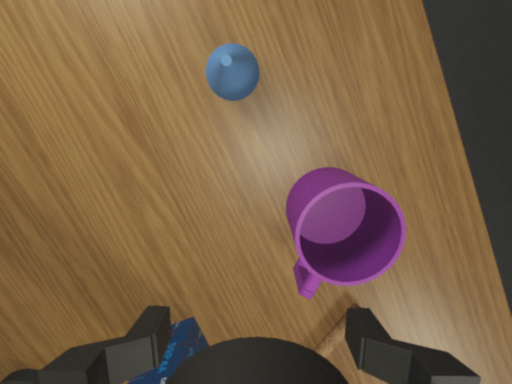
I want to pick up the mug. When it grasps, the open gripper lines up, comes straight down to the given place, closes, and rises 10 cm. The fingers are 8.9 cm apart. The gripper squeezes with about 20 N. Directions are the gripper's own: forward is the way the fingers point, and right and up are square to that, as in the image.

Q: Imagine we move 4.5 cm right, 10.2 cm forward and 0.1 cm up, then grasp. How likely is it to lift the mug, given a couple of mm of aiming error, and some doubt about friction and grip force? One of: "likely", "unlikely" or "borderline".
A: likely

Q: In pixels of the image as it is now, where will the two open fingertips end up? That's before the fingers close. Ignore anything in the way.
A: (259, 239) and (362, 240)

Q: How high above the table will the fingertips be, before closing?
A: 6.5 cm
